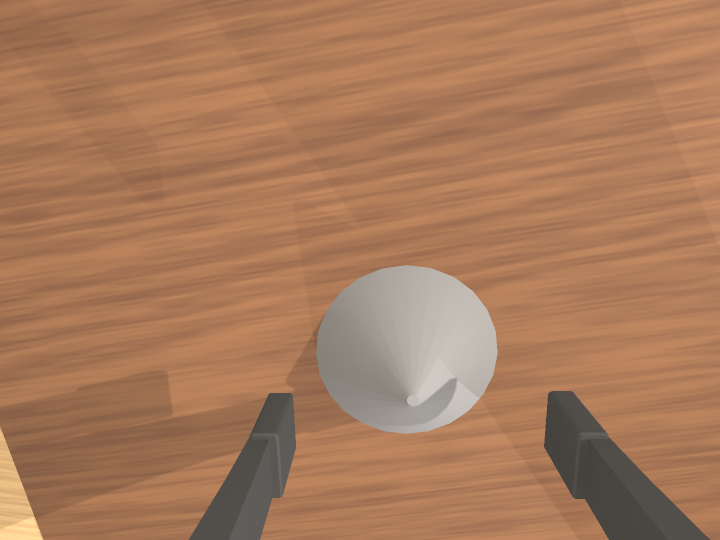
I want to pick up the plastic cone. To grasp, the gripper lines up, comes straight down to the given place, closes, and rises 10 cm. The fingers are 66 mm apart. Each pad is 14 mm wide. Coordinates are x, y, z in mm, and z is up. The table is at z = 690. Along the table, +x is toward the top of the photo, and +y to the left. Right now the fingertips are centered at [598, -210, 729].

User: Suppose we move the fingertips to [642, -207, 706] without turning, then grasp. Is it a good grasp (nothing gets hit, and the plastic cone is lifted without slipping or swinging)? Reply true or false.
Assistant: false

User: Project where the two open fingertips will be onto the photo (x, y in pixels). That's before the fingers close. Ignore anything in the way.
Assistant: [292, 242] and [521, 238]

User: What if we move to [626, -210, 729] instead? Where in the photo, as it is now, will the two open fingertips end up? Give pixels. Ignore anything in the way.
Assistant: [291, 322] and [555, 319]

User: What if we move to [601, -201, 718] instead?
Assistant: [269, 389] and [500, 388]
